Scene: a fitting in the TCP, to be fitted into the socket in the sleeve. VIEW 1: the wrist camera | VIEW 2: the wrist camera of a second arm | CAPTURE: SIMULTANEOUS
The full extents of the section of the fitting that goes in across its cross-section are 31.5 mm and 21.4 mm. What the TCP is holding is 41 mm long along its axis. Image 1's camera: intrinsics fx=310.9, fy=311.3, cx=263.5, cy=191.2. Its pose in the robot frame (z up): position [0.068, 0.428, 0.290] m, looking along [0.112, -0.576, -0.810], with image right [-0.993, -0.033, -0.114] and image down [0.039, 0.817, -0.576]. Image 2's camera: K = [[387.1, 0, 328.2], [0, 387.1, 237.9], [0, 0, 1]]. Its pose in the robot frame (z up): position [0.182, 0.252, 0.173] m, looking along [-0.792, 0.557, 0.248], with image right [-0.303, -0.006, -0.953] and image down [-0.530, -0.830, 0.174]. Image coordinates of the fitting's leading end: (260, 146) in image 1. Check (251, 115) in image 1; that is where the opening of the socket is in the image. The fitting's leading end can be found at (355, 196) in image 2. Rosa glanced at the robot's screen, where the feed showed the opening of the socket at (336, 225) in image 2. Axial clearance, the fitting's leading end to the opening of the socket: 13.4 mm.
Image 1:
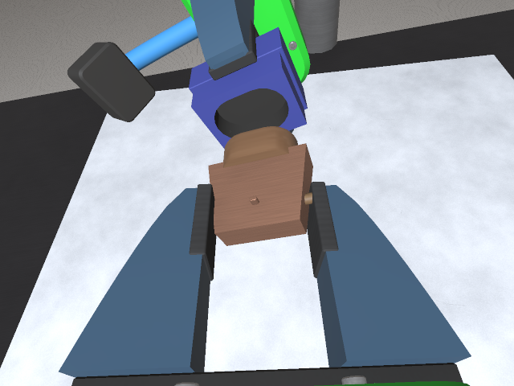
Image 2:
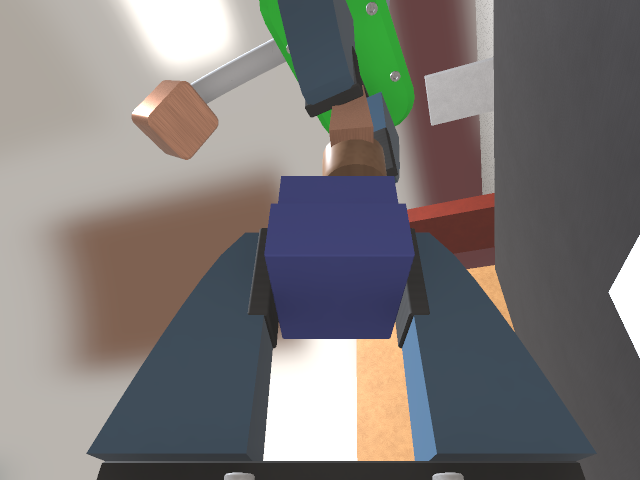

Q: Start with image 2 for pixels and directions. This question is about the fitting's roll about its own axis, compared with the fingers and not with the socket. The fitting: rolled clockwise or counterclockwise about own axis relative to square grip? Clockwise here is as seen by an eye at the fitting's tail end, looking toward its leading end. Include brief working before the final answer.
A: Across its leading end, its midline runs from (325, 198) to (385, 194)
Square in the fingers, that would run from (328, 205) to (384, 188)
So it's rolled about 19° counterclockwise
Answer: Counterclockwise

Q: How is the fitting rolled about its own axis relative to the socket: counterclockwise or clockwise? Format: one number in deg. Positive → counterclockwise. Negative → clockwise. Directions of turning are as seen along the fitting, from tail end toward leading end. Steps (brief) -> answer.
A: Across its leading end, its midline runs from (325, 198) to (385, 194)
Matched to the socket, that would run from (325, 196) to (385, 196)
So it's rolled about 6° clockwise
Answer: -6

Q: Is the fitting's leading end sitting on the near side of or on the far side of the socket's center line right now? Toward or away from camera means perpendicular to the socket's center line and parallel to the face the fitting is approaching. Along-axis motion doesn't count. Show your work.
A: Image 2: leading end at (355, 196), socket at (336, 225)
Image 1: leading end at (260, 146), socket at (251, 115)
Let g be the gap along the axis, d the offset away from image 2's camera, and s the offset to the right in image 2
s ≈ 6.6 mm
In image 2 it looks 9.4 mm out along the axis: 0.76 g - 0.65 d + 0.02 s = 9.4
In image 1 it looks 3.6 mm across the axis (right is positive): 0.93 d + 0.36 s = 3.6
Solving: g = 13.3 mm, d = 1.3 mm
Answer: Far side

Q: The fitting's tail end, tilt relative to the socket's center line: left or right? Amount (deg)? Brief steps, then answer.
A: Leading end at (355, 196)
30 mm back along its center line: (352, 138)
If it were straight, that would be at (352, 141)
The difference has a component of 0.2 px right
At about 2.61 px/mm, that's 0.2 / 2.61 = 0.1 mm
Its tail end leans asin(0.1 / 30) = 0° that way
Answer: 0°
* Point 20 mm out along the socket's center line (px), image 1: (252, 148)
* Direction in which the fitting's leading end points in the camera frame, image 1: [0.00, -0.81, 0.58]
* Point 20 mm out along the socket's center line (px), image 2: (335, 181)
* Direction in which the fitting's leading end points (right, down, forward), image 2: [0.00, 0.81, -0.59]
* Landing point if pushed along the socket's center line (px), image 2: (357, 227)
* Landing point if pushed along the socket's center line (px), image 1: (259, 125)

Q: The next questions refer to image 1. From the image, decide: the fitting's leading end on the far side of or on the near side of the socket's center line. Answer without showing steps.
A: Far side
